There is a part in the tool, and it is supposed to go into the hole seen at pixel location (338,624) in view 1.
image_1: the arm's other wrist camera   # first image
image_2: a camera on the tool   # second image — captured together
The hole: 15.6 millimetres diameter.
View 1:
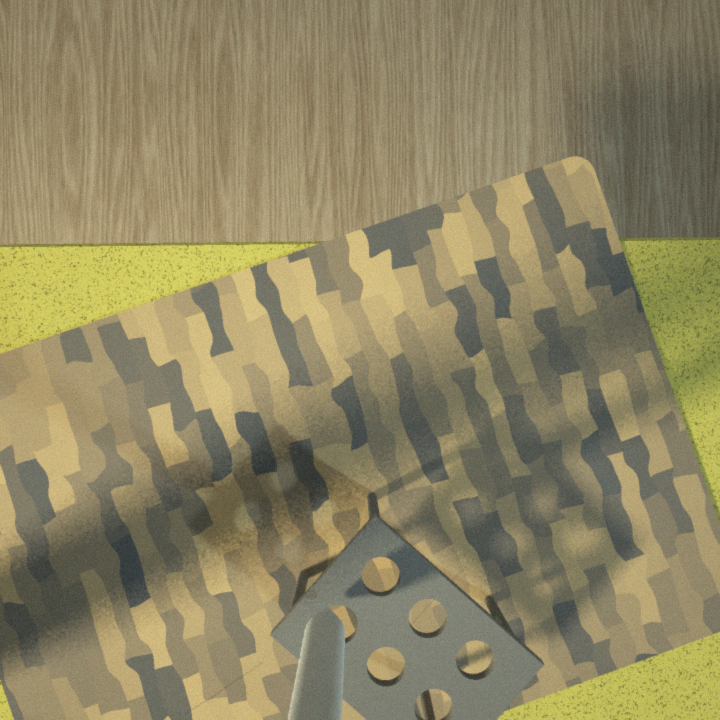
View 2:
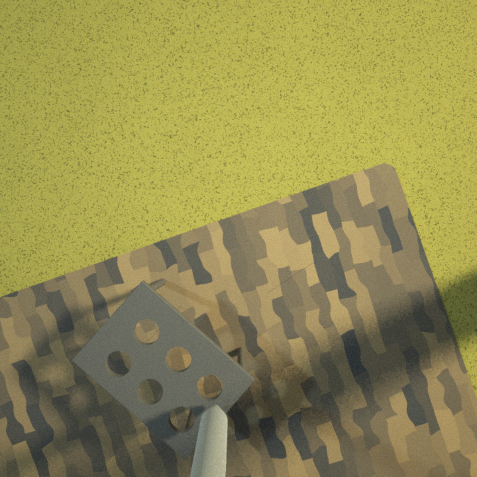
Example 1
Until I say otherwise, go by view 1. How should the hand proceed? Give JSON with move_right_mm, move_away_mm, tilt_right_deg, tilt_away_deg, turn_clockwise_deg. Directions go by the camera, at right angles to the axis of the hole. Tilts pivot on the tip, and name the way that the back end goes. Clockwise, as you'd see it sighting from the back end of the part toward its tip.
{"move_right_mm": 4.8, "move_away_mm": 8.1, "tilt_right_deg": 0, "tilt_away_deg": 0, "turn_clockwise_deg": 0}
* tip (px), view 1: [327, 612]
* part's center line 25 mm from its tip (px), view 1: [322, 655]
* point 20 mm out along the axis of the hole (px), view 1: [336, 658]
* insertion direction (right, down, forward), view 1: [-0.02, 0.01, 1.00]
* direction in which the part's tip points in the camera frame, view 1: [-0.01, 0.01, 1.00]
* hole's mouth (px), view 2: [209, 387]
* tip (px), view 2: [215, 407]
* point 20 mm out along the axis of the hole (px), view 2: [206, 406]
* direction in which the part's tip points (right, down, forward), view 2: [-0.02, 0.01, 1.00]
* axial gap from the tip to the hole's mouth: 6 mm
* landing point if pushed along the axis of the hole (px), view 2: [216, 401]
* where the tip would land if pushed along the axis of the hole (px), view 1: [328, 603]
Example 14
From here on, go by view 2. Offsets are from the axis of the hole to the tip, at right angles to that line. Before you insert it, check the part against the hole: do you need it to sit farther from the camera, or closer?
Closer
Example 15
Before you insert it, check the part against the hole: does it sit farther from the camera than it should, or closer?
Farther
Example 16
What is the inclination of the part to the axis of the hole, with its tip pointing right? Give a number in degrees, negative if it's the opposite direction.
0
